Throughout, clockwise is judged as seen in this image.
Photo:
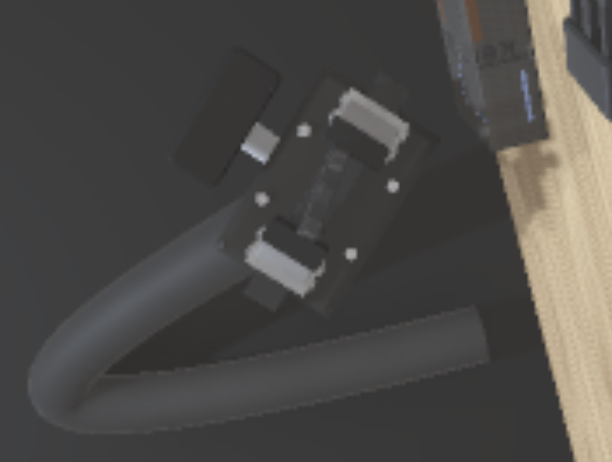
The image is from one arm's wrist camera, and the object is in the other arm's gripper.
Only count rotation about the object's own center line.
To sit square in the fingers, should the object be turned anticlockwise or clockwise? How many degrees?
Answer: 11° clockwise
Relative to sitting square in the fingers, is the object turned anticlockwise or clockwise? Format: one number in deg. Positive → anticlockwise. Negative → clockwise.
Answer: +11
